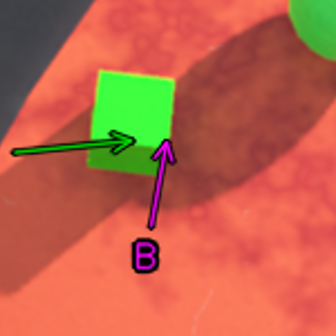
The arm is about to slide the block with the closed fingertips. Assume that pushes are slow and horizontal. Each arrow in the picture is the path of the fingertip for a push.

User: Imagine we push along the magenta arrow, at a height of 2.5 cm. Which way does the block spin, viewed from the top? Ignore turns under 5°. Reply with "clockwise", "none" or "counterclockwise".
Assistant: counterclockwise
